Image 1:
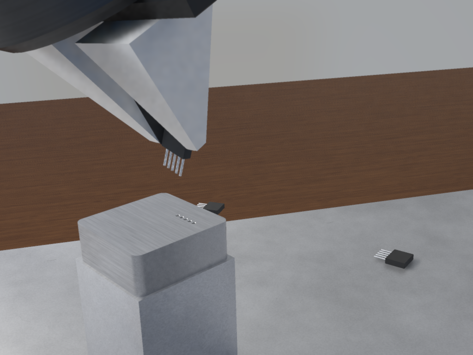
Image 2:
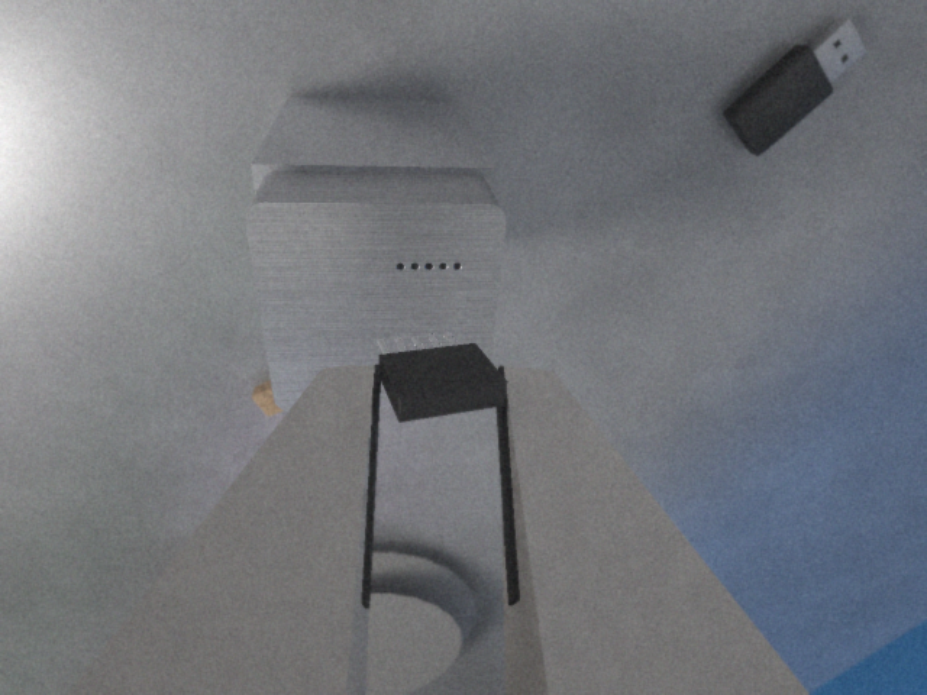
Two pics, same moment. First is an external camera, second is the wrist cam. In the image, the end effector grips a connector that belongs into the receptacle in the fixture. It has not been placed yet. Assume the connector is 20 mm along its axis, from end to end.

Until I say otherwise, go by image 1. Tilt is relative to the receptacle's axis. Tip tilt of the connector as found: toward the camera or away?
As found, the tip is tilted 3° away from the camera.
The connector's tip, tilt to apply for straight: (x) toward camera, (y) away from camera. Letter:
x
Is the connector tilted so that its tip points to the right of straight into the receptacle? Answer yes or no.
no
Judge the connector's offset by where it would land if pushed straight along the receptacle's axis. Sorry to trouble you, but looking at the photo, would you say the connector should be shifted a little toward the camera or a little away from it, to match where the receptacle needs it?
toward
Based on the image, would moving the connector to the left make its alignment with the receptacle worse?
Yes
